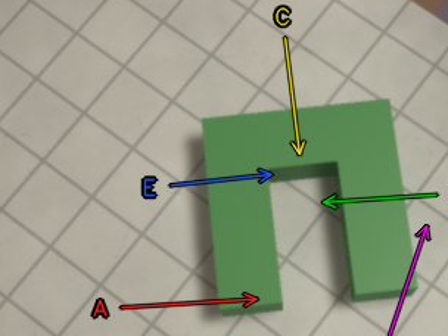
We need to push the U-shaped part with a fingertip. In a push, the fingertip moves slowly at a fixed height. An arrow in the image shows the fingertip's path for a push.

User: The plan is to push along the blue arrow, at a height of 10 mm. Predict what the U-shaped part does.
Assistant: It slides, and turns clockwise by about 15° (seen from above).
